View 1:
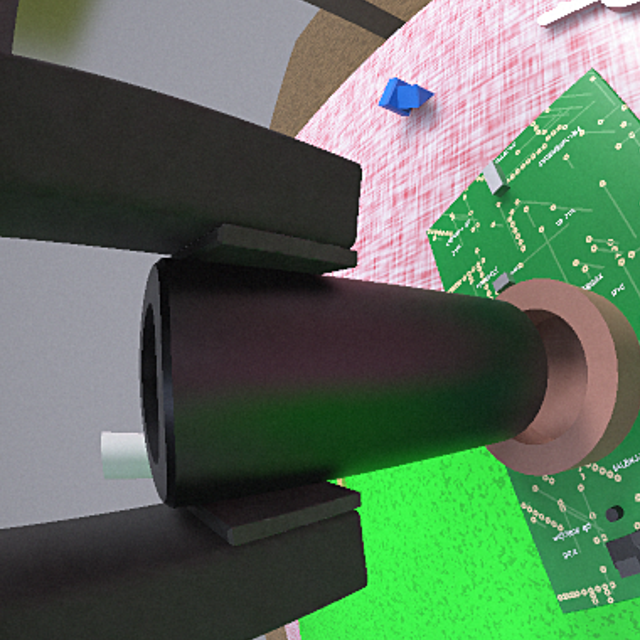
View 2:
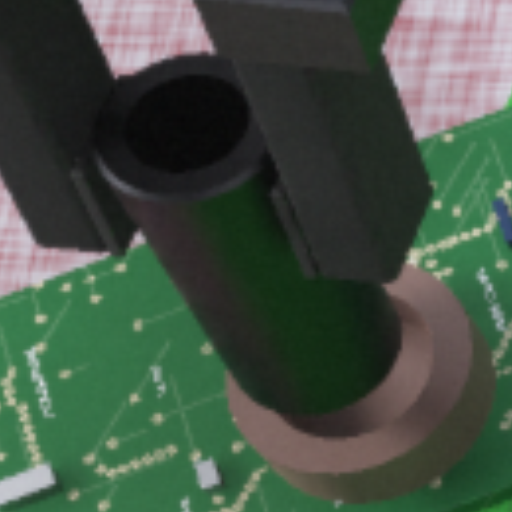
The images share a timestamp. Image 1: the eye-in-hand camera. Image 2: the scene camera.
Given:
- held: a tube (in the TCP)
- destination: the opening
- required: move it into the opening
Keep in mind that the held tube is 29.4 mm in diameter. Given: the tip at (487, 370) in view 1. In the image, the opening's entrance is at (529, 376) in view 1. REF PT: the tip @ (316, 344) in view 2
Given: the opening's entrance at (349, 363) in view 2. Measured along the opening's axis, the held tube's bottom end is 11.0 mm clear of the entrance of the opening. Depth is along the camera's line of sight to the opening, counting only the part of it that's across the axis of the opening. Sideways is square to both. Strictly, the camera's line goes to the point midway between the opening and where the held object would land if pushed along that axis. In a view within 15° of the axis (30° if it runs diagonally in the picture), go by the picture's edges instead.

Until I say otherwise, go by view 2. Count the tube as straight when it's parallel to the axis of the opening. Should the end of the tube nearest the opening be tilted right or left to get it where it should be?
right
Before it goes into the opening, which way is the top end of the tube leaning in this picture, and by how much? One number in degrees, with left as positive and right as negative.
-6°
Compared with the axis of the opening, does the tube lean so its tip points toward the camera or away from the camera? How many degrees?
1 degree toward
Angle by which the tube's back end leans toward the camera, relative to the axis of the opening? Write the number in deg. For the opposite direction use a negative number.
-1
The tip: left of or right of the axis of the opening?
Left
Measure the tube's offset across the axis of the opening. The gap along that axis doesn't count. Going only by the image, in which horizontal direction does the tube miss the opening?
Leftward
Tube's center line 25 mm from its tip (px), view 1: (389, 375)
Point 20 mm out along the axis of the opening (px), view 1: (461, 374)
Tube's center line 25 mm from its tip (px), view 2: (268, 262)
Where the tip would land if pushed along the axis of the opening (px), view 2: (341, 374)
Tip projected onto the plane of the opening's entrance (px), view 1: (522, 372)
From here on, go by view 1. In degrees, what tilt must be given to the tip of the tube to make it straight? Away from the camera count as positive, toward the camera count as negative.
-5°
